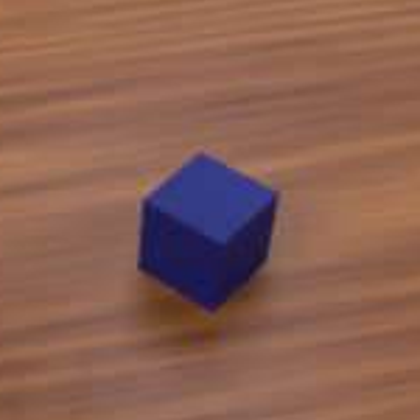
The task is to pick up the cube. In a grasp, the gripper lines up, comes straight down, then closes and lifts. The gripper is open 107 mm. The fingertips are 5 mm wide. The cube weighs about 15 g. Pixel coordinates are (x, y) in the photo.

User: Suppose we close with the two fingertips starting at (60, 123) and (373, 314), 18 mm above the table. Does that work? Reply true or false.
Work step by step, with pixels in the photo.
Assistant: Way in: clear.
The fingers overlap it by 8 mm from their tips.
Width at the pads: 25 mm
Once gripped, the pads press on it head-on.
Weight: about 15 g
Center of mass: (206, 231), 2 mm horizontally from the middle of where it's gripped
The pads can hold that.
Answer: true
